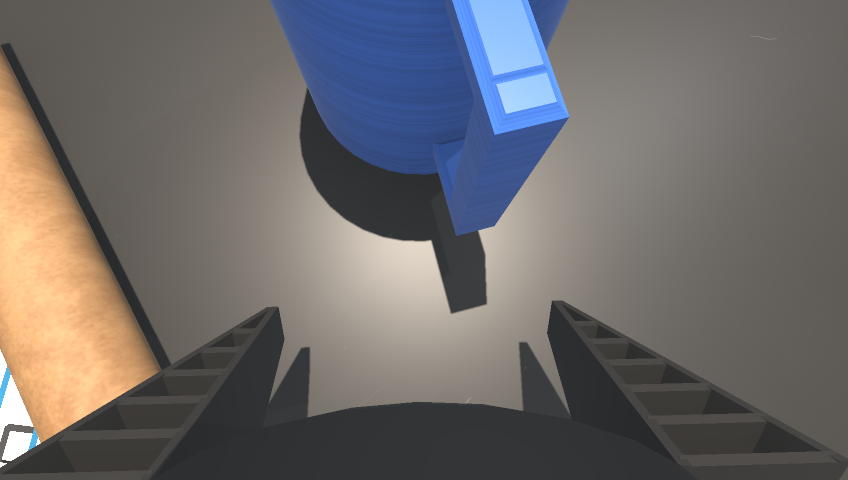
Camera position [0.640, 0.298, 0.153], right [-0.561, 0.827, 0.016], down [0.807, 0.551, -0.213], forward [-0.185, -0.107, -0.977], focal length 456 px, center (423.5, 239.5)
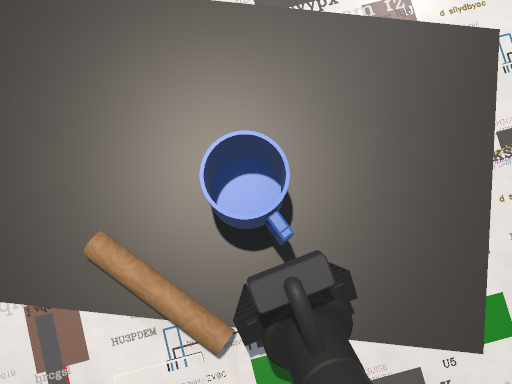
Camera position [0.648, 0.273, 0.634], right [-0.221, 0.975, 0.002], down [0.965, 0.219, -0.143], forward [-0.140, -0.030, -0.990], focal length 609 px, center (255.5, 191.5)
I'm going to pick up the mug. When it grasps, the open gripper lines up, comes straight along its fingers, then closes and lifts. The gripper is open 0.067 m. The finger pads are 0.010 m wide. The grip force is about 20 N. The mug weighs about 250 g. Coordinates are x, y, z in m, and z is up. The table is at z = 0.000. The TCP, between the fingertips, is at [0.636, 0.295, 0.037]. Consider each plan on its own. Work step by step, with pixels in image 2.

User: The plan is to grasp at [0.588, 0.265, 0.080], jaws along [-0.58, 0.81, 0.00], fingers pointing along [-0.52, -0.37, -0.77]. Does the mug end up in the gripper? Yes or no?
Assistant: Open fingertips: [227, 227] and [295, 199]
Their height above the table: 0.080 m
Way in: clear.
The fingers overlap it by 0.018 m from their tips.
Width at the pads: 0.046 m
Once gripped, the pads press on it head-on.
Weight: about 250 g
Center of mass: [249, 189]
The pads can hold that.
Answer: Yes

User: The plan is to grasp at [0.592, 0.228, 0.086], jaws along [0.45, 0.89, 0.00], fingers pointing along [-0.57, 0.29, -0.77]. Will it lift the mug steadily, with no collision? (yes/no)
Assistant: Open fingertips: [191, 184] and [248, 231]
Their height above the table: 0.086 m
Way in: clear.
The fingers overlap it by 0.012 m from their tips.
They meet a corner or a slope.
That's too steep for friction to hold.
Answer: no
